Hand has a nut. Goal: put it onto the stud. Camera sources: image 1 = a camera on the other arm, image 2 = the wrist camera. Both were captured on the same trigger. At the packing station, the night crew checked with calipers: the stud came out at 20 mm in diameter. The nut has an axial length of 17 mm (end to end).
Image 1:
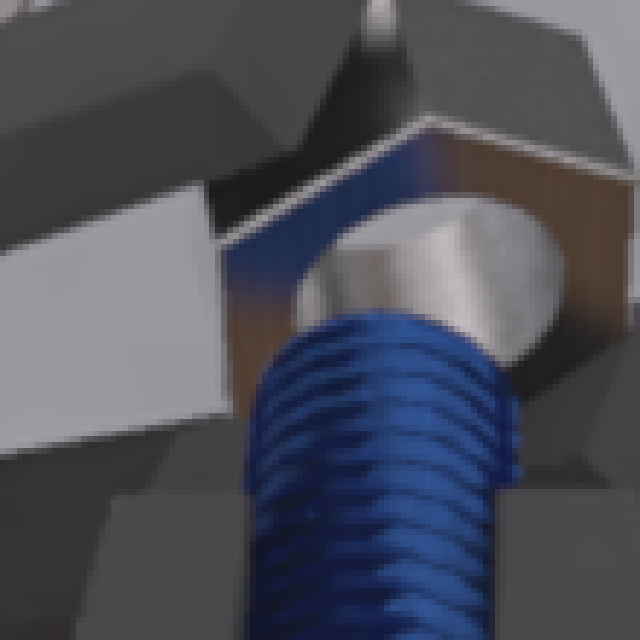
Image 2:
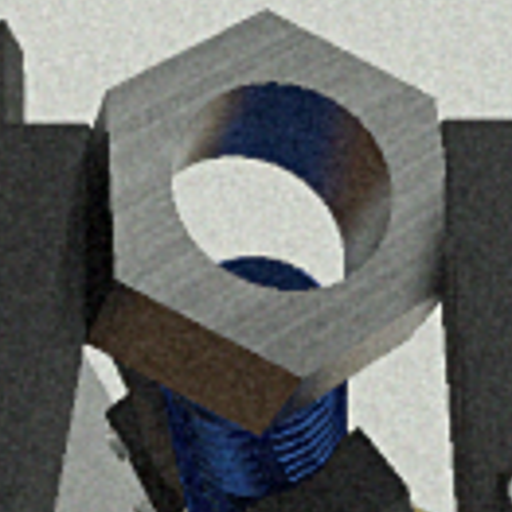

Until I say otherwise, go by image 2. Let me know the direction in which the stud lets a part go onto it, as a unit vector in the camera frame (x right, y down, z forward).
[0.02, 0.61, 0.79]

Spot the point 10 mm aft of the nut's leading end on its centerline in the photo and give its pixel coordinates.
[266, 213]

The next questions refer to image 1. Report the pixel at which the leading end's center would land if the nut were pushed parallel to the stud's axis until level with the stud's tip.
[428, 388]

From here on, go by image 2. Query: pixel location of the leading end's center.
[242, 253]

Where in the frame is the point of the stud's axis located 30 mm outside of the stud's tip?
[234, 192]

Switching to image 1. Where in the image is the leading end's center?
[431, 300]

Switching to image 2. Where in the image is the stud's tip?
[249, 337]

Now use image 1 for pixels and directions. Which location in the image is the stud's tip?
[384, 411]

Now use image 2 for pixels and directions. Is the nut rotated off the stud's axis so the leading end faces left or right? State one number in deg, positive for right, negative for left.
-15

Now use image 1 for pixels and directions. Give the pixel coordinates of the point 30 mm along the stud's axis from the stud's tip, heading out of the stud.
[394, 184]

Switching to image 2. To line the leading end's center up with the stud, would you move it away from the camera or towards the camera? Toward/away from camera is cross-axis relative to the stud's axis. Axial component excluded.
towards

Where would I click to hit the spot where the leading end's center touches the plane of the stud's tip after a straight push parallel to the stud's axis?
[247, 302]

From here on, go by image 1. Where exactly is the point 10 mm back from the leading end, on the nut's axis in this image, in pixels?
[403, 211]

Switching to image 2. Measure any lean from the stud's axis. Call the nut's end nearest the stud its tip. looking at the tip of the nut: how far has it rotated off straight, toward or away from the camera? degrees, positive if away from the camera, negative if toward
+7°

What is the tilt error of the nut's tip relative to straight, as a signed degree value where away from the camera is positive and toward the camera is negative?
+7°

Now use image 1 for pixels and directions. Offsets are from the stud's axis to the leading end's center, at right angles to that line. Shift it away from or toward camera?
Away

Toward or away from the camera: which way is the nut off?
Toward the camera

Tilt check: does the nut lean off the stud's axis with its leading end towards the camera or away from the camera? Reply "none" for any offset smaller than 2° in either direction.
away

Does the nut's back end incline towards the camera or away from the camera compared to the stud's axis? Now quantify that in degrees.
9° towards
